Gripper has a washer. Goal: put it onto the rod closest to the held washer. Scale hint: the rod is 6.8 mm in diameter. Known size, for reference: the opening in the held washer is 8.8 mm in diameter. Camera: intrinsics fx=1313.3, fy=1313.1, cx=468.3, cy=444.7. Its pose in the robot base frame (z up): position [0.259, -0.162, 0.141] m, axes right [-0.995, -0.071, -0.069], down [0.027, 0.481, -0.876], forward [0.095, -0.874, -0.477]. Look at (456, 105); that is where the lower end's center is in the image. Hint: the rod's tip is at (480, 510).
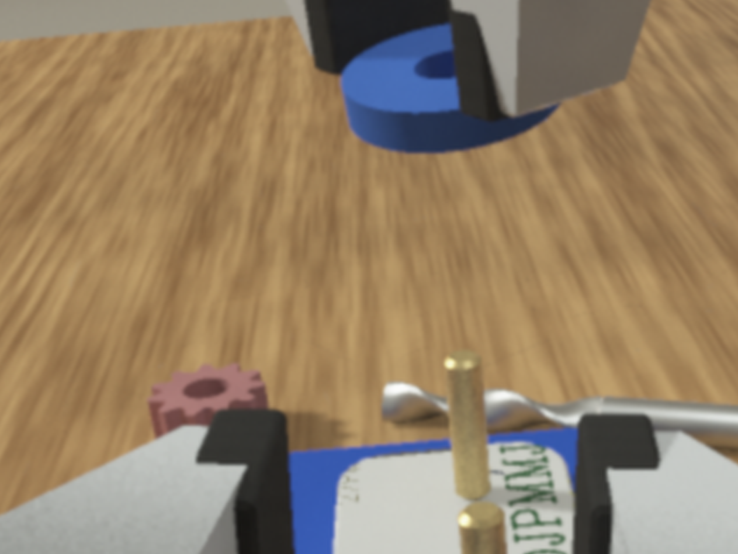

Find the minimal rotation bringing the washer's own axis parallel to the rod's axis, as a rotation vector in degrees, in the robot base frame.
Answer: [10, -3, 0]
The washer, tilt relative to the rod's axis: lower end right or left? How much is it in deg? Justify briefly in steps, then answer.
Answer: Lower end at (456, 105)
10 mm back along its center line: (444, 25)
If it were straight, that would be at (450, 20)
The difference has a component of 6.1 px left
At about 8.51 px/mm, that's 6.1 / 8.51 = 0.7 mm
Its top leans asin(0.7 / 10) = 4° that way, so its lower end points right
So: right, 4 degrees
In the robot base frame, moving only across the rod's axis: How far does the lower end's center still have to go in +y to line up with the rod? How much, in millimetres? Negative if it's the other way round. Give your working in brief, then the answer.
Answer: Move right ≈ -0.7 mm, along [-1.00, -0.10, 0.00]
Move away from the camera ≈ -0.5 mm, along [0.10, -1.00, 0.00]
y: -0.7 × -0.1 + -0.5 × -1.0 = 0.6 mm
So: +0.6
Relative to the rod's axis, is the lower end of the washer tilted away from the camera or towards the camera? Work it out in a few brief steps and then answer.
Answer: Lower end at (456, 105)
10 mm back along its center line: (444, 25)
If it were straight, that would be at (450, 20)
The difference has a component of 2.6 px towards the camera
At about 1.65 px/mm, that's 2.6 / 1.65 = 1.6 mm
Its top leans asin(1.6 / 10) = 9° that way, so its lower end points away from the camera
So: away
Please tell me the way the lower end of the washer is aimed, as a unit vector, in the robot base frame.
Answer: [-0.06, -0.17, -0.98]
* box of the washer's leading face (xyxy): [349, 61, 565, 155]
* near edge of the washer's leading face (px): (461, 152)
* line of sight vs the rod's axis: 59 degrees
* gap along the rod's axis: 57.4 mm
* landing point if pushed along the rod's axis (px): (485, 507)
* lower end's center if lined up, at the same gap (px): (450, 106)
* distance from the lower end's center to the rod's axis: 0.9 mm
